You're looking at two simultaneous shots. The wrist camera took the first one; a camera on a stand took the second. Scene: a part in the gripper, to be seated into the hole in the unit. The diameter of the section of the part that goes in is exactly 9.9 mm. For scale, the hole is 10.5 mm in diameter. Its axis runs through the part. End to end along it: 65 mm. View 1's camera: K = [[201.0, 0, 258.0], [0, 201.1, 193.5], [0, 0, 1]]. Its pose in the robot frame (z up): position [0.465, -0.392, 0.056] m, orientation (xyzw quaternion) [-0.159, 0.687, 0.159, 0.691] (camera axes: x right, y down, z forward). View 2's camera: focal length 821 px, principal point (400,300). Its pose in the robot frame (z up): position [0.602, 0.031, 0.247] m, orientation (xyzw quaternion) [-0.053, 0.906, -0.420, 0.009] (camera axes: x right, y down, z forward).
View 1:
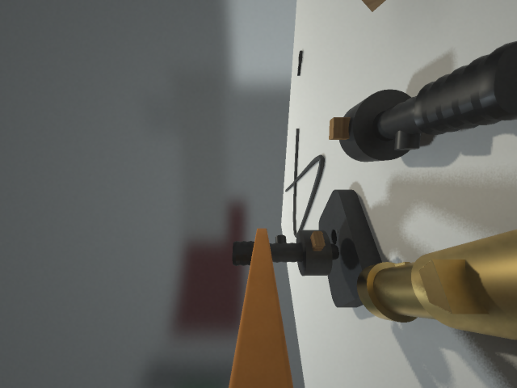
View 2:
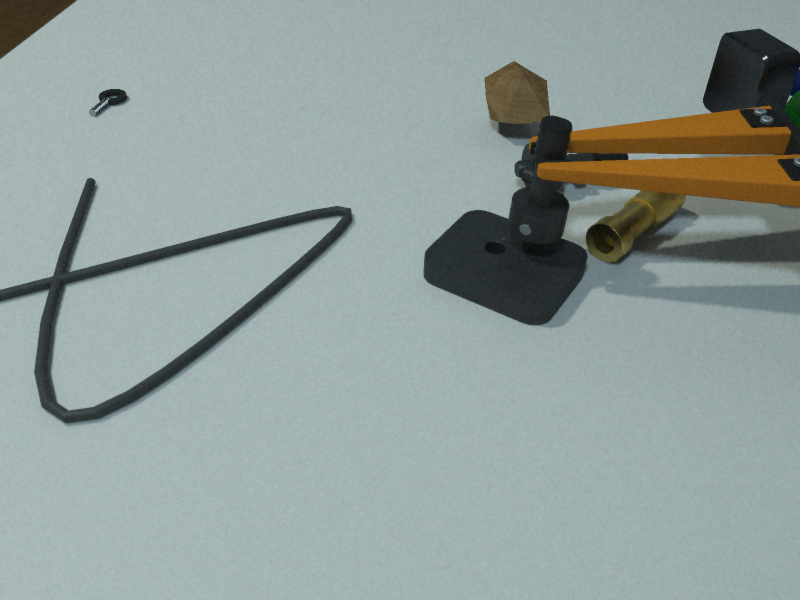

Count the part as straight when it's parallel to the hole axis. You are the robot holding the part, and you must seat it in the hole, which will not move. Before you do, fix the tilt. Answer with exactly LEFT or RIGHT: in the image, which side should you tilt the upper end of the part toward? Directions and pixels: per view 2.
LEFT

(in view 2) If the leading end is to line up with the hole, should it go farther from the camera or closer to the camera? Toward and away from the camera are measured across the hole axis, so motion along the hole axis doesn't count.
Closer

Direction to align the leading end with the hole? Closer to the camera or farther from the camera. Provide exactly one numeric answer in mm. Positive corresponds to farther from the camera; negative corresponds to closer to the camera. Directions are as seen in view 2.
-4.0

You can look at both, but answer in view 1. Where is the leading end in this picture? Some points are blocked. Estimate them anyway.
(336,251)

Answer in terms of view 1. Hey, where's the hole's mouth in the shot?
(333,237)

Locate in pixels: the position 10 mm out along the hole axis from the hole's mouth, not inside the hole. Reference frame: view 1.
(319,236)

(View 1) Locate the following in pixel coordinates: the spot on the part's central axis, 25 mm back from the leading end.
(297,252)

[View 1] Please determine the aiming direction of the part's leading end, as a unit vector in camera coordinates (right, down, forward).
[1.00, -0.01, 0.02]

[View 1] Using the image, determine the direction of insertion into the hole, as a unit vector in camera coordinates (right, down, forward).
[1.00, 0.00, -0.01]

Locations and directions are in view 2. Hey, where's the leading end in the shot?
(532,240)

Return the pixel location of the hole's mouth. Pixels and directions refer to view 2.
(495,247)

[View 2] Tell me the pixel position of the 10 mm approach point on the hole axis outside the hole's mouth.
(497,231)

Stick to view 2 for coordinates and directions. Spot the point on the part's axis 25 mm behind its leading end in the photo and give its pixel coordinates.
(541,197)

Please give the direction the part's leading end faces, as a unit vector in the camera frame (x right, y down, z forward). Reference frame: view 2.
[-0.06, 0.76, 0.65]

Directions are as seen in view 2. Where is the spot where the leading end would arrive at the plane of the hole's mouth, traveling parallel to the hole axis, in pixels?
(531,247)

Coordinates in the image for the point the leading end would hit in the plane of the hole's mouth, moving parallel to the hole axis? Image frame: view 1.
(343,251)
